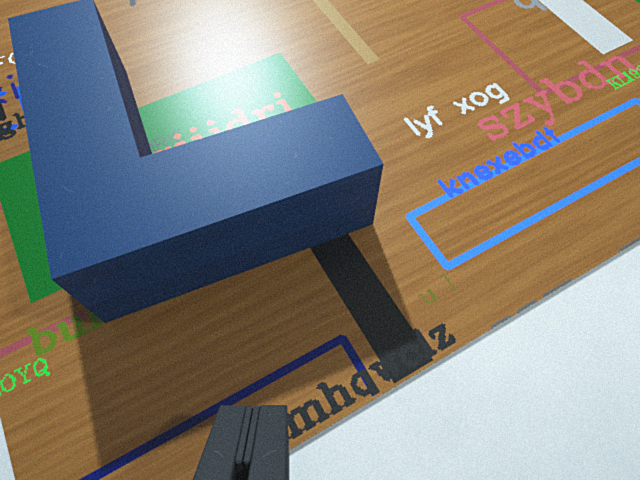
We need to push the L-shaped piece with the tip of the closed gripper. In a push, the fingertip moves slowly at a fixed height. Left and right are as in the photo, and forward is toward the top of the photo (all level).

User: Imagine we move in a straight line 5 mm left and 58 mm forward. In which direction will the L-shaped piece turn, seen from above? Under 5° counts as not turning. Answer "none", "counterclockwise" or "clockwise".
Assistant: counterclockwise

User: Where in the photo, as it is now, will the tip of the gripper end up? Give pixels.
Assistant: (251, 211)

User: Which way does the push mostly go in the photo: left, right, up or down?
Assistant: up

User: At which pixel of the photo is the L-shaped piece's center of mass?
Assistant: (159, 165)

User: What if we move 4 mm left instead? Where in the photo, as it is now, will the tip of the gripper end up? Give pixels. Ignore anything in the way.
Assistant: (239, 433)

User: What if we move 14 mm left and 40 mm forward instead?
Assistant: (211, 269)

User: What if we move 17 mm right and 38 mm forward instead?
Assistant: (329, 275)

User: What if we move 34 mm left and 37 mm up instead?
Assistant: (6, 403)
